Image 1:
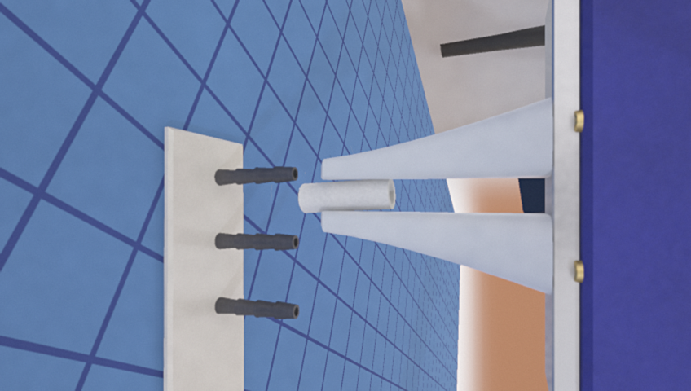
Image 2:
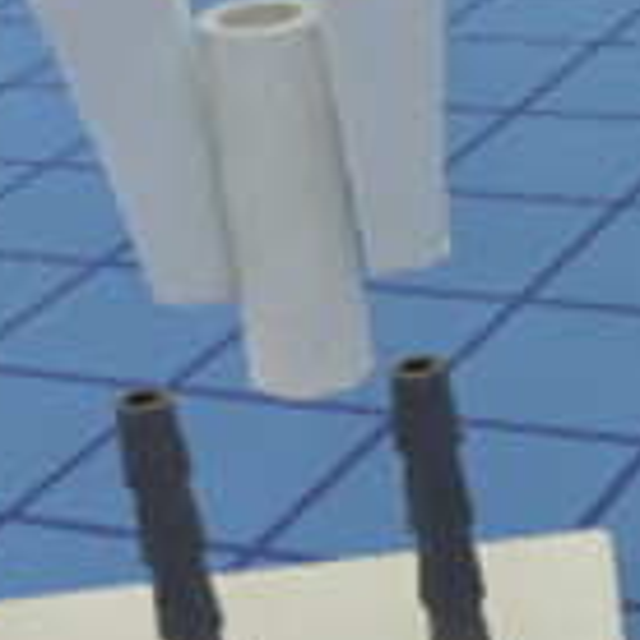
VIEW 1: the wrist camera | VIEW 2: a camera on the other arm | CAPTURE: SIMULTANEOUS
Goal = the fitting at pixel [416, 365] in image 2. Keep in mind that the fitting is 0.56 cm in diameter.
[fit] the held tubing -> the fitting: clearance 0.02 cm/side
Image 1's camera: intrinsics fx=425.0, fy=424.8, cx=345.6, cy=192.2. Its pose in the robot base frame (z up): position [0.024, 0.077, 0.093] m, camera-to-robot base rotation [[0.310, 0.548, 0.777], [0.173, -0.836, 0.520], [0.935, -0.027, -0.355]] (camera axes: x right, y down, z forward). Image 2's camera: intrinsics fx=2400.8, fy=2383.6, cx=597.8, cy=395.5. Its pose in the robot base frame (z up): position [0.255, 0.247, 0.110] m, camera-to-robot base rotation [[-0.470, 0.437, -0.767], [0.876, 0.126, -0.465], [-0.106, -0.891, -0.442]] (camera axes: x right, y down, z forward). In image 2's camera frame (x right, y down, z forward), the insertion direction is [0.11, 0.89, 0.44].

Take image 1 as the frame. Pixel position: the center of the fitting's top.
(295, 173)
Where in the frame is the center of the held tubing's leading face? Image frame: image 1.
(304, 198)
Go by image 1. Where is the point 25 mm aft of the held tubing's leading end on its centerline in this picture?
(380, 194)
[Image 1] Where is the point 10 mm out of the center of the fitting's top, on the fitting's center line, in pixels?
(324, 172)
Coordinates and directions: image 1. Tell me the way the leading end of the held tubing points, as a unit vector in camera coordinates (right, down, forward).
[-0.94, 0.06, 0.35]
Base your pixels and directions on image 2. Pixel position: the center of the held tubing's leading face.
(312, 373)
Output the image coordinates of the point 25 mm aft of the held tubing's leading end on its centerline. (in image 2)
(266, 60)
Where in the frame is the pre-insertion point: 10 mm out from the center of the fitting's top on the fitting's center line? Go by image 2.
(398, 247)
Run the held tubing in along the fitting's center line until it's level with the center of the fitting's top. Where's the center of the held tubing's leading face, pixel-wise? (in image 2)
(316, 393)
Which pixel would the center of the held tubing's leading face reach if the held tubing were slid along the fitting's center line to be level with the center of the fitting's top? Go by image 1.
(299, 198)
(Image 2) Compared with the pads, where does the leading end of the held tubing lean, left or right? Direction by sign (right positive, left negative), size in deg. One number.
-3
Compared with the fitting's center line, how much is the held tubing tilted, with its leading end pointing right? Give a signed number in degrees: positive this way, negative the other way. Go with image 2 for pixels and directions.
-2
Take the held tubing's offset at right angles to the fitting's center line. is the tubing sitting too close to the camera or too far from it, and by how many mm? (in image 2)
too close to the camera, 2.0 mm
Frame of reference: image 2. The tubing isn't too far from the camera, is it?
No, it isn't.
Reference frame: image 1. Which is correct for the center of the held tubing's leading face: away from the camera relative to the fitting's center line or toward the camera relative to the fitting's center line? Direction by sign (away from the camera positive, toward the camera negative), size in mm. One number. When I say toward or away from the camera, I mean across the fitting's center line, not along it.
2.3
